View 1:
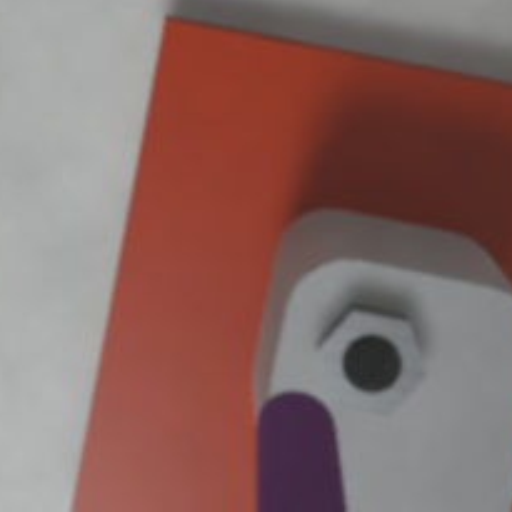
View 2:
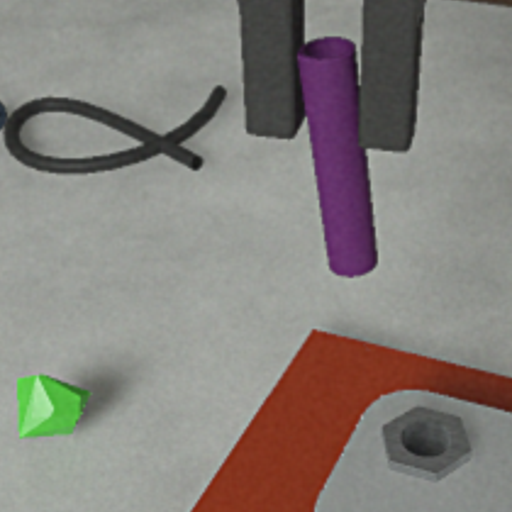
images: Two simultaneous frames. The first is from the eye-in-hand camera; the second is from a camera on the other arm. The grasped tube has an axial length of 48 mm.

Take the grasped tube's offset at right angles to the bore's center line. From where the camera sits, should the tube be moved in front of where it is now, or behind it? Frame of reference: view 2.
in front

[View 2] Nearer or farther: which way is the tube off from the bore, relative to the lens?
Farther

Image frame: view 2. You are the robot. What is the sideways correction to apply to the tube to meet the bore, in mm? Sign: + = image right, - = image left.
+16.3 mm

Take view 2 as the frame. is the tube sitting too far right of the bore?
no

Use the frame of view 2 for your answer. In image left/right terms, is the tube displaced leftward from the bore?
Yes

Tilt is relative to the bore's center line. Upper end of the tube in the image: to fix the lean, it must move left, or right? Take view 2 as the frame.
right

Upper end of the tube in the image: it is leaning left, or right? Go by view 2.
left
